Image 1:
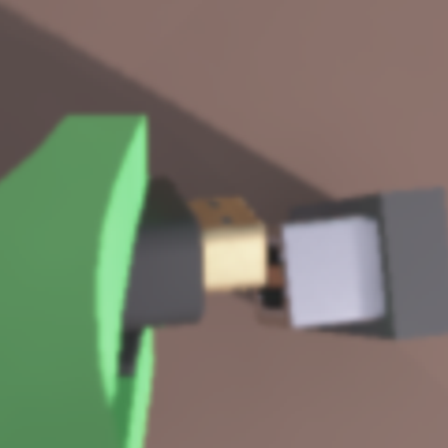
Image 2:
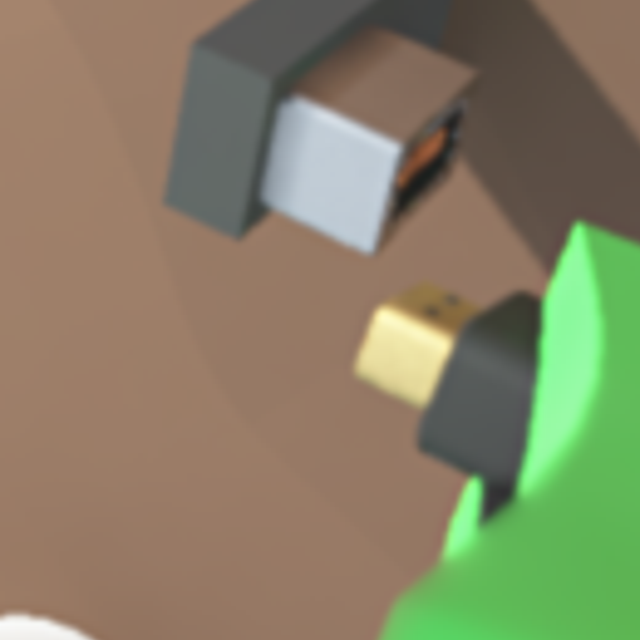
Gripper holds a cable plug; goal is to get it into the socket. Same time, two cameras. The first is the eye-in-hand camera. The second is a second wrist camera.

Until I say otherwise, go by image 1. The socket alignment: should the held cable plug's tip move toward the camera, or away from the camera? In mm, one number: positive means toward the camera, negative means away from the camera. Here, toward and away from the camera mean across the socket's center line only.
-17
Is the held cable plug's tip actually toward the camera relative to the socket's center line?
yes
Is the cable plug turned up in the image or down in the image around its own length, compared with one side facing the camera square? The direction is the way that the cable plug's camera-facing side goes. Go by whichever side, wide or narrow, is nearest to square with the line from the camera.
down
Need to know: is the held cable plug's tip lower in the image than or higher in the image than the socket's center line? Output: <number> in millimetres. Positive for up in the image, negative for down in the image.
4
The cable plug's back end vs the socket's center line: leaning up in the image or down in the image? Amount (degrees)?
0.0°
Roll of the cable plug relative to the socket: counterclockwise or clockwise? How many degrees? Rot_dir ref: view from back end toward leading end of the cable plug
clockwise, 21.6°
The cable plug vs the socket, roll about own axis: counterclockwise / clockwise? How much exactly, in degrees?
clockwise, 21.6°
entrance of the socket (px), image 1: (269, 276)
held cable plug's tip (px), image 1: (251, 240)
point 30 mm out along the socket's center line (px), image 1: (20, 303)
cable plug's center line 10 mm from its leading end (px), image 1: (160, 249)
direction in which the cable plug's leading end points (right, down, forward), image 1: [0.97, -0.11, 0.23]
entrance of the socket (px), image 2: (427, 162)
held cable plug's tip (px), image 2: (390, 326)
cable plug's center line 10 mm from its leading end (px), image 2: (497, 379)
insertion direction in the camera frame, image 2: [-0.89, -0.41, 0.20]
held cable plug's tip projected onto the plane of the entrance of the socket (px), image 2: (326, 295)
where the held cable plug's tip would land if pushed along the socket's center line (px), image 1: (305, 235)
